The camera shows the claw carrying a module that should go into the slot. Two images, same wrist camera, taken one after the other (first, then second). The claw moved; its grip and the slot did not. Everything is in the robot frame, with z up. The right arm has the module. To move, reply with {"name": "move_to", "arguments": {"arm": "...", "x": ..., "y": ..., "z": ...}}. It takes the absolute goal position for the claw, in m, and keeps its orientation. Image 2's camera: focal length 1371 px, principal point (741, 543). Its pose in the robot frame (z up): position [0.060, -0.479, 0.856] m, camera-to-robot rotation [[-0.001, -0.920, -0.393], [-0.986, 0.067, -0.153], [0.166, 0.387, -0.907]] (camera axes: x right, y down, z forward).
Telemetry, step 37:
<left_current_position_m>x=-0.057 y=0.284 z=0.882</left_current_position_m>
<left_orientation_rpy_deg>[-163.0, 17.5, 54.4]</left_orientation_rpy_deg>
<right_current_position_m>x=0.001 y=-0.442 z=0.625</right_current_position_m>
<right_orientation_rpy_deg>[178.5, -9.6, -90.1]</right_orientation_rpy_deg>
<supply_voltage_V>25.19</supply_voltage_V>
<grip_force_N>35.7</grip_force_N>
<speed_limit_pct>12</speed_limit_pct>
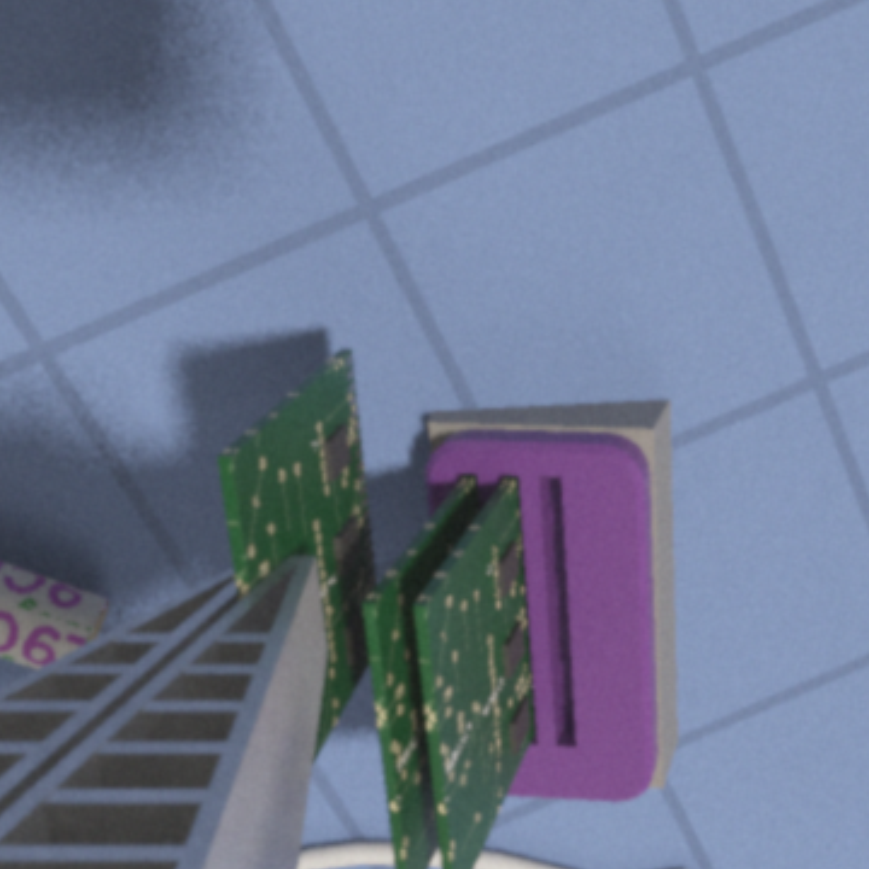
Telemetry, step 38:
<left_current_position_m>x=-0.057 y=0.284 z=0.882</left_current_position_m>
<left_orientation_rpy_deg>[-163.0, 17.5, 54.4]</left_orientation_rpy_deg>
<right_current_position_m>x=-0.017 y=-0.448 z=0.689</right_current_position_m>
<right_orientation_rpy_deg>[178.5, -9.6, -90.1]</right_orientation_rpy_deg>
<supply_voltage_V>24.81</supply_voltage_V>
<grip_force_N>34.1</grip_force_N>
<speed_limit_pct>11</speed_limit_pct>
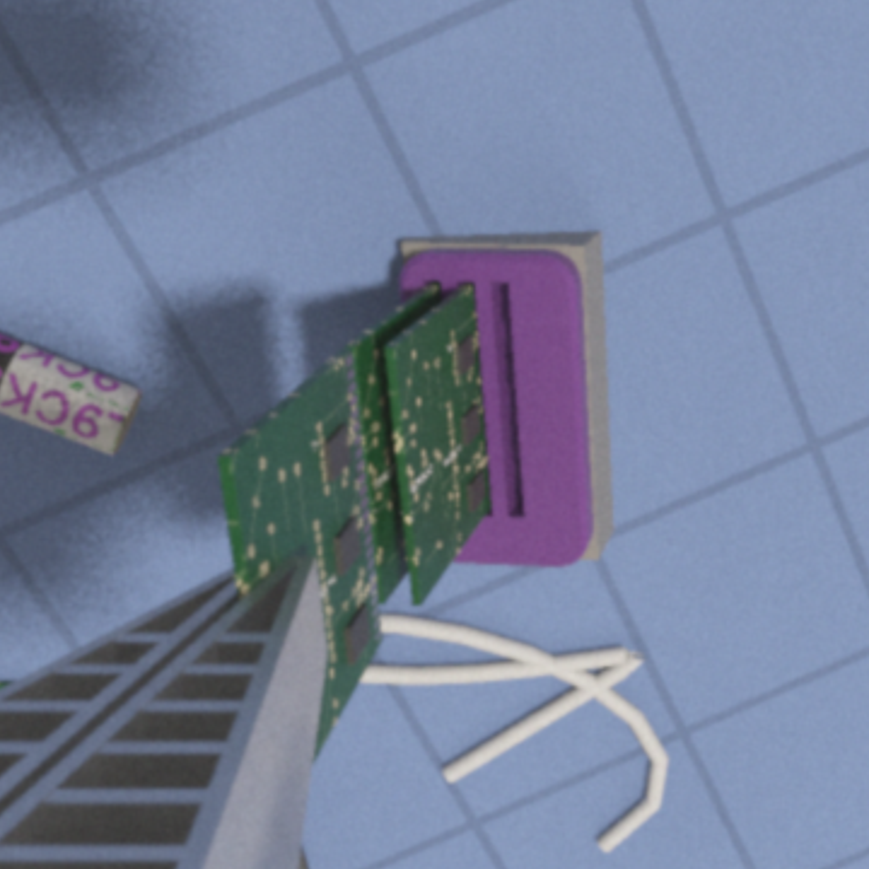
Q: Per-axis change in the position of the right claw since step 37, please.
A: x=-0.018 y=-0.006 z=0.064
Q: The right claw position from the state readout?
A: x=-0.017 y=-0.448 z=0.689
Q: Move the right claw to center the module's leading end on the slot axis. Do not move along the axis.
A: {"name": "move_to", "arguments": {"arm": "right", "x": -0.023, "y": -0.452, "z": 0.690}}
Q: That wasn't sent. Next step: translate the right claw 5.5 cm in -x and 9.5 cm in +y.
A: {"name": "move_to", "arguments": {"arm": "right", "x": -0.072, "y": -0.353, "z": 0.689}}
